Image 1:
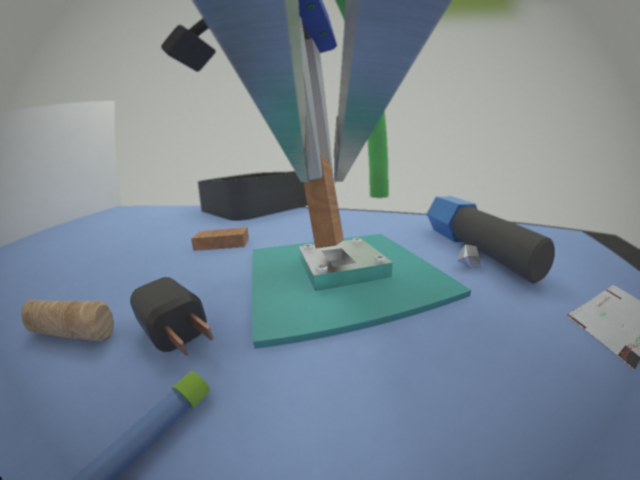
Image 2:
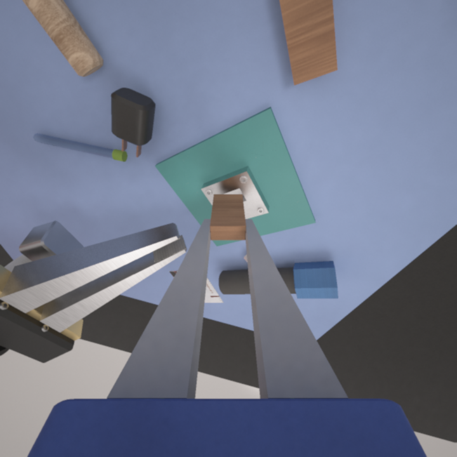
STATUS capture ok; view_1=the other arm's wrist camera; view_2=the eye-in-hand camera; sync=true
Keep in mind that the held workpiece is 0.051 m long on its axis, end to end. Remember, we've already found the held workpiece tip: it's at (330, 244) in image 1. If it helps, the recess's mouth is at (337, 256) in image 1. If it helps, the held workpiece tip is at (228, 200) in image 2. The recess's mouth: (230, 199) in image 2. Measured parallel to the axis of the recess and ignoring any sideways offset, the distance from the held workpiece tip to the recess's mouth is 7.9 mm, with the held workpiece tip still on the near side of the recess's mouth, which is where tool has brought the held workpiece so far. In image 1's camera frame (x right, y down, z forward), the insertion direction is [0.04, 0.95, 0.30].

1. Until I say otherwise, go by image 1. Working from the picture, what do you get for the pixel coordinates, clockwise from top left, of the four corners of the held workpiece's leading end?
(315, 248), (325, 242), (344, 240), (336, 245)

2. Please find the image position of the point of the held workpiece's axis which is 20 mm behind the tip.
(325, 211)

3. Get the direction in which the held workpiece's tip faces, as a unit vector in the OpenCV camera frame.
[0.17, 0.98, 0.07]

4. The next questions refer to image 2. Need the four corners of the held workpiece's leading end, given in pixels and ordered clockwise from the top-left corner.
(213, 194), (242, 194), (242, 206), (214, 206)

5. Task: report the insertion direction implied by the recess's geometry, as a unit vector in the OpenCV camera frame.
[0.19, -0.68, 0.71]

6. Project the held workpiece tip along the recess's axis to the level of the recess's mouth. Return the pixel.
(229, 195)

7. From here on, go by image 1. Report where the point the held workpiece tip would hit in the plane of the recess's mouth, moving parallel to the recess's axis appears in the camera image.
(331, 256)

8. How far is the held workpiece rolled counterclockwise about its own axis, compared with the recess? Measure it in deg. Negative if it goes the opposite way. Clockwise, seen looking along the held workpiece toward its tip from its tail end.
-28

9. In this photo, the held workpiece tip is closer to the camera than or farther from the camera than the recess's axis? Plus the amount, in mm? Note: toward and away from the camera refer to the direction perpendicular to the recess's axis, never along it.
0.5 mm farther

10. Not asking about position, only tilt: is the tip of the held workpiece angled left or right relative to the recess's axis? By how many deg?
8° right

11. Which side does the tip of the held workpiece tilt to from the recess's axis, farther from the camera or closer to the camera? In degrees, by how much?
13° closer

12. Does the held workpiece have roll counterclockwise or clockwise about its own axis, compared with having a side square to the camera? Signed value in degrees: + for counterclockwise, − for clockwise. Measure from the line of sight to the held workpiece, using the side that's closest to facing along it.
-14
